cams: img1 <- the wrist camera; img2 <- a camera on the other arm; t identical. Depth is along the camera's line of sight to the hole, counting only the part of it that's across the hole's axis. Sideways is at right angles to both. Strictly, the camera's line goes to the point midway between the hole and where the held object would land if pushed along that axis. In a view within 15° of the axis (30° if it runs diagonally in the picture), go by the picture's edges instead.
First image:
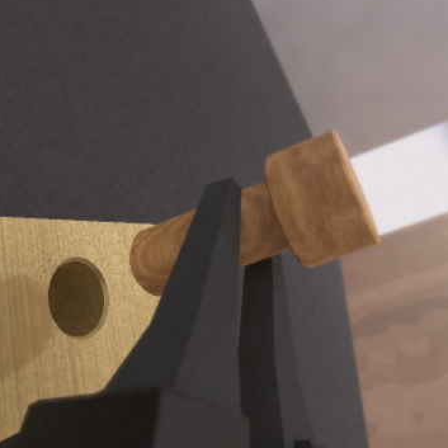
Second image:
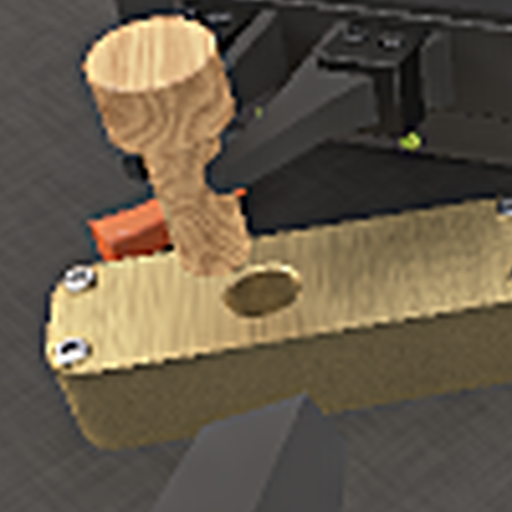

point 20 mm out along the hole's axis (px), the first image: (169, 264)
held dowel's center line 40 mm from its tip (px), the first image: (326, 196)
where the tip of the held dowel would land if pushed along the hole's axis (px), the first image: (100, 281)

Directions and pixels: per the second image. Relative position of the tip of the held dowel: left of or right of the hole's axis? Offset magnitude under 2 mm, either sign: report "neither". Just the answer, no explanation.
left
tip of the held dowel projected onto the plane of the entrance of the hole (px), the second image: (231, 303)
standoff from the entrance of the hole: 11 mm
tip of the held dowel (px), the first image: (144, 265)
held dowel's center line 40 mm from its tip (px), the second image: (159, 82)

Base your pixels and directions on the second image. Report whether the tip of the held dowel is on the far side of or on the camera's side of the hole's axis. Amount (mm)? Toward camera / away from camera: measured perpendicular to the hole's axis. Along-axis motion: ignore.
camera's side, 1 mm

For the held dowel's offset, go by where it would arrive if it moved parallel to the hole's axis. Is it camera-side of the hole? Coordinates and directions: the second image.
Yes.
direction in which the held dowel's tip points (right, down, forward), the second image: [0.06, 0.69, 0.72]
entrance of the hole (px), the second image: (262, 290)
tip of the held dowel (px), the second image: (217, 260)

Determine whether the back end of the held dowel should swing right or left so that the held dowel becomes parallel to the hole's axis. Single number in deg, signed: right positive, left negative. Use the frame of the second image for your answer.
0
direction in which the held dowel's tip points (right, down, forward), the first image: [-0.90, 0.38, 0.20]
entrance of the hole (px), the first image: (81, 296)
